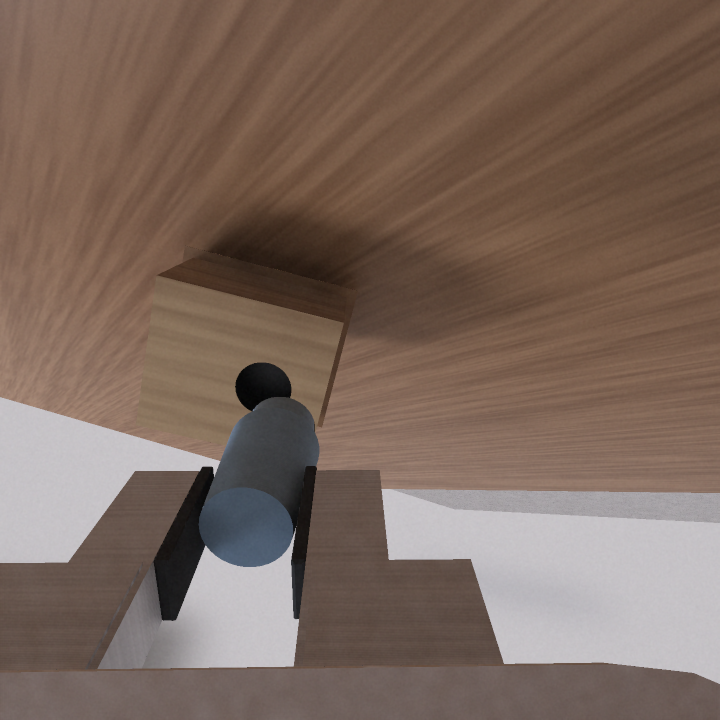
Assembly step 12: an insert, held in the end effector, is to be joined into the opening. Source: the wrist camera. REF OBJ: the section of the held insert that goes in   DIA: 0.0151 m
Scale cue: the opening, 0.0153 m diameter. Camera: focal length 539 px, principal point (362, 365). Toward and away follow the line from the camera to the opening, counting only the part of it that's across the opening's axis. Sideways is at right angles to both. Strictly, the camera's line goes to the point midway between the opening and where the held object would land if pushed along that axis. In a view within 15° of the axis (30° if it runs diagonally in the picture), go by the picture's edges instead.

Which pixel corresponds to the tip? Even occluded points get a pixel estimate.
(282, 426)
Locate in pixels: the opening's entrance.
(263, 388)
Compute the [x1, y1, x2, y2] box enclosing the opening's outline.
[235, 362, 291, 414]
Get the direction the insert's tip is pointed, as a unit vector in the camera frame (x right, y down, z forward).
[0.02, -0.33, 0.94]
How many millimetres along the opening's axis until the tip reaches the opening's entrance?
26 mm
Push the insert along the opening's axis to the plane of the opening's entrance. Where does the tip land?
(295, 384)
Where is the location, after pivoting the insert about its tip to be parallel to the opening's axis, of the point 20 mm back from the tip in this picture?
(268, 471)
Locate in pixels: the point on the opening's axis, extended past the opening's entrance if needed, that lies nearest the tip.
(243, 431)
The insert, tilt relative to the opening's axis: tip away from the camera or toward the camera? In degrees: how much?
1° toward
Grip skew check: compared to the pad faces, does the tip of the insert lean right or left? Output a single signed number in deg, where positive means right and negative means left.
+2
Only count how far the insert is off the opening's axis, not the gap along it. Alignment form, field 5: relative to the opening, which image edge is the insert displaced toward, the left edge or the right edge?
Right edge
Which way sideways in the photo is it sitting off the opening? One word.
right
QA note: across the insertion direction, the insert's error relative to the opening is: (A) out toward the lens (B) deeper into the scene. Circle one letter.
A
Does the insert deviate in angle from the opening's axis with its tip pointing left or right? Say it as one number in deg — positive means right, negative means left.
+1
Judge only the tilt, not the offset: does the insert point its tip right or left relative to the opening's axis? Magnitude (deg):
1° right
